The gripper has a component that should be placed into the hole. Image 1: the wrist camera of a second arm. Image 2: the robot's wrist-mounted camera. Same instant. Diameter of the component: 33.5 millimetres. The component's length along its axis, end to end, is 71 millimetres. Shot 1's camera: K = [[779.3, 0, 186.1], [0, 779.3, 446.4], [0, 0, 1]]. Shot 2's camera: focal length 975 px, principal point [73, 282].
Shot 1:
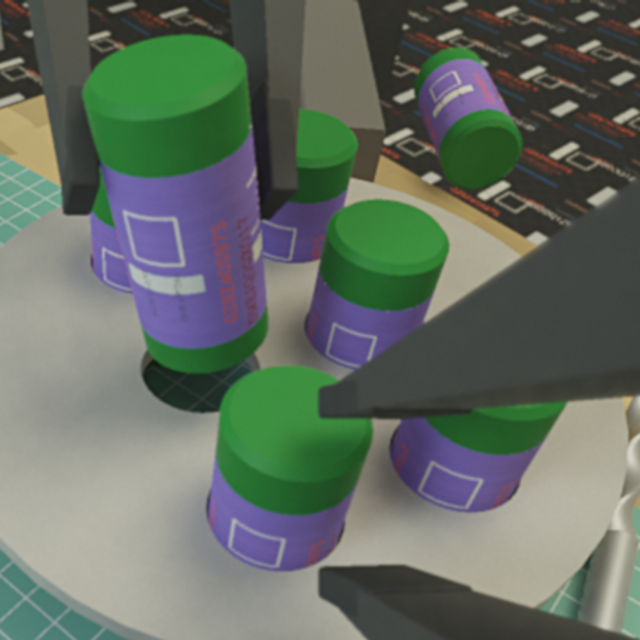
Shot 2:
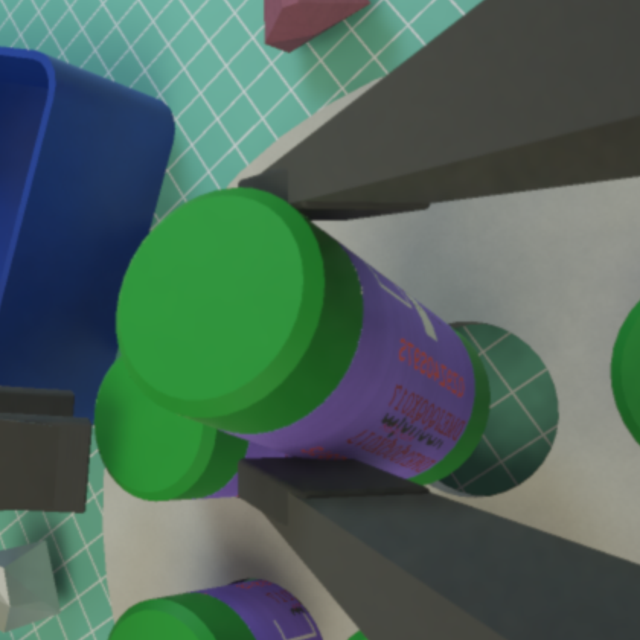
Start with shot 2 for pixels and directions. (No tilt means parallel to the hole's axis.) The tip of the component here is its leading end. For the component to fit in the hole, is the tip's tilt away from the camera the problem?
Yes

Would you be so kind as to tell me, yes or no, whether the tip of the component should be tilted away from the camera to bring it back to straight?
No

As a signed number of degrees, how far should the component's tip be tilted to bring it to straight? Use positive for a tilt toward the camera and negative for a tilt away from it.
+3°

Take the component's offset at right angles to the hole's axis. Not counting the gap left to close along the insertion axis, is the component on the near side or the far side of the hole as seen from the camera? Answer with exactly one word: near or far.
far

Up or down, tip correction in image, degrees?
Up 10°

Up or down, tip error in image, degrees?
Down 10°
